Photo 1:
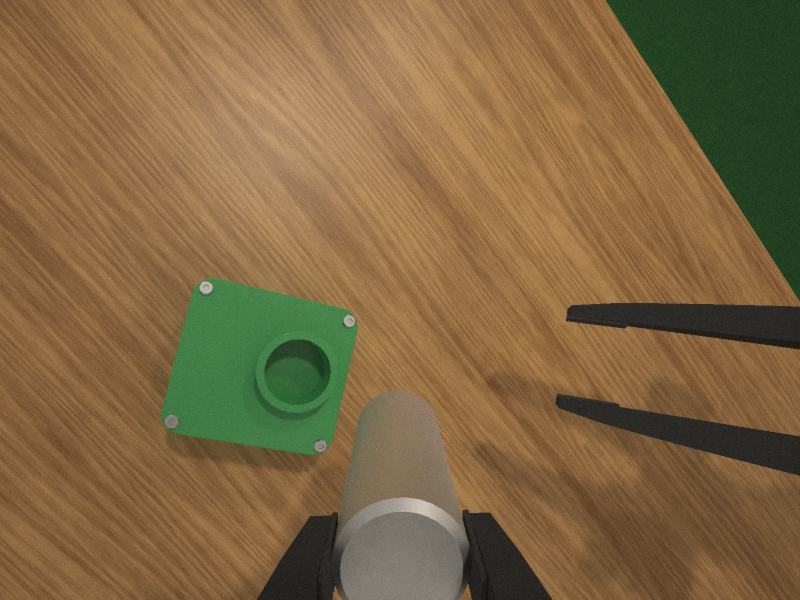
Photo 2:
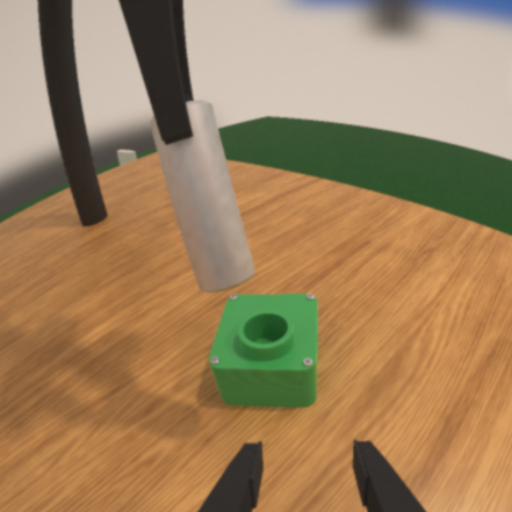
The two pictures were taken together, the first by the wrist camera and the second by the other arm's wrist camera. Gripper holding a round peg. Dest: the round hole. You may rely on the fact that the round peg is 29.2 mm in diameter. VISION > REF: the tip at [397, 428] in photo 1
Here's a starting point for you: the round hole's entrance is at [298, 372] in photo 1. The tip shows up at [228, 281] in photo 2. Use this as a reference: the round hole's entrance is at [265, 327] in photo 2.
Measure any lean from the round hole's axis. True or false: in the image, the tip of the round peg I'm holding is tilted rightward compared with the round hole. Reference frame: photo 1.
True

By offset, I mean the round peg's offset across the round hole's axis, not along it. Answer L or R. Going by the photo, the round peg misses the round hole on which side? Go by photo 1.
R

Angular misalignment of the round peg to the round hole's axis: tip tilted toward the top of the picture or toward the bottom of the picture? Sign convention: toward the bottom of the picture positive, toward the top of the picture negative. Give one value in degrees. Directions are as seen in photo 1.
-7.9

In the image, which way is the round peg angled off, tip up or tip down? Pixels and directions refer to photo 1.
Tip up

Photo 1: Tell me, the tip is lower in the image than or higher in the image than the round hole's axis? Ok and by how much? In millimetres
lower, 16 mm

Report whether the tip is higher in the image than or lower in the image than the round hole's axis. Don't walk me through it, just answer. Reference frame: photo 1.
lower

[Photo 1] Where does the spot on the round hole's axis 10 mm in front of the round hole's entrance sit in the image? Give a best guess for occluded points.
[300, 374]

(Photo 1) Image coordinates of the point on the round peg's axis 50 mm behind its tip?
[399, 490]

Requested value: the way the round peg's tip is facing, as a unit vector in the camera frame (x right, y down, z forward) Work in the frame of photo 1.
[-0.02, -0.11, 0.99]

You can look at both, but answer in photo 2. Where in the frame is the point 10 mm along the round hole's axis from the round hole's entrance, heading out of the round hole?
[263, 316]

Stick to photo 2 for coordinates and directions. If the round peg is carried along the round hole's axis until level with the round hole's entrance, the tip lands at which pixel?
[245, 364]

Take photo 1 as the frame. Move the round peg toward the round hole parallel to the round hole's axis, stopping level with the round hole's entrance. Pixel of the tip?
[361, 403]

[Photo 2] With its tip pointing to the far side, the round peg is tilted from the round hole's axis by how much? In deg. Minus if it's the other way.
-16.0

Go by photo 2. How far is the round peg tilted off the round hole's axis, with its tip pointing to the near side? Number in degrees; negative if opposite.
16.0

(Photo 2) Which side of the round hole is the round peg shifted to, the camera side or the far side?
The camera side, 29 mm.

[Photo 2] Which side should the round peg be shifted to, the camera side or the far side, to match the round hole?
The far side, 29 mm.
